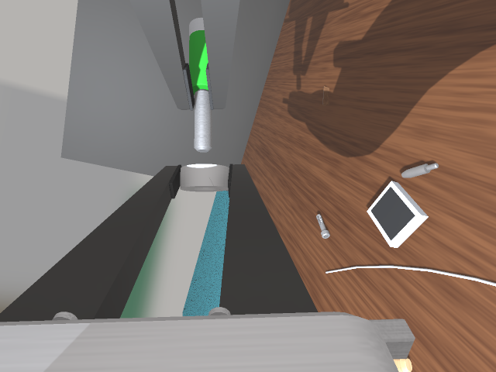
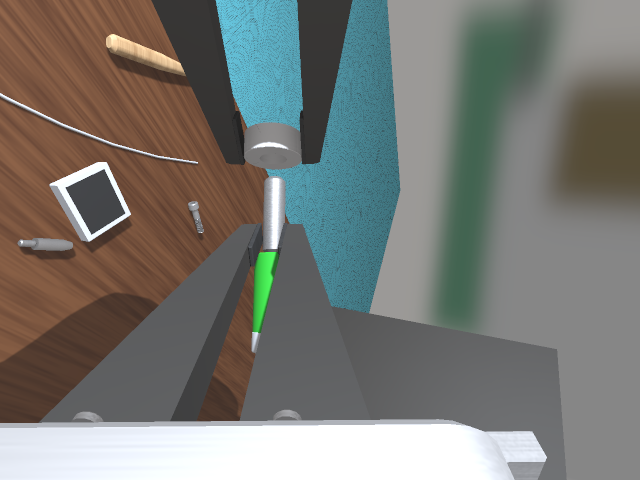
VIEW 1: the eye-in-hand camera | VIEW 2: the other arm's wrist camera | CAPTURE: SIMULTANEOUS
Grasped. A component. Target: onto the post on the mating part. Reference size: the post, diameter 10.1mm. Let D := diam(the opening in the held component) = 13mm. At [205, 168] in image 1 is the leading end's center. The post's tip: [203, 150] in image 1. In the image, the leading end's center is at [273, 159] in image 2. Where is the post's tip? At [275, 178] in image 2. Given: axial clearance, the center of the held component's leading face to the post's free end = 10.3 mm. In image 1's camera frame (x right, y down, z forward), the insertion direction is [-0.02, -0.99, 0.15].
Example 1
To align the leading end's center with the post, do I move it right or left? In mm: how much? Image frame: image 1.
left, 1.4 mm
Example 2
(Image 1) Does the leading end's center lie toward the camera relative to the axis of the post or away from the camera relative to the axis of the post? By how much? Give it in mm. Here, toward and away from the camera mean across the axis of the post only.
away, 1.2 mm
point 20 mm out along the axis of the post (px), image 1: [203, 185]
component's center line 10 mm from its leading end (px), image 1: [205, 185]
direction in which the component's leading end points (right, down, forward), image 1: [-0.02, -0.99, 0.15]
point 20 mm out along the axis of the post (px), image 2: [275, 139]
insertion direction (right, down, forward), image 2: [0.01, 0.98, -0.19]
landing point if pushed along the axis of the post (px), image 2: [272, 179]
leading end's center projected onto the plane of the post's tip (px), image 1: [205, 151]
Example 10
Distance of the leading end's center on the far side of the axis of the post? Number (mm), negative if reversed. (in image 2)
1.5
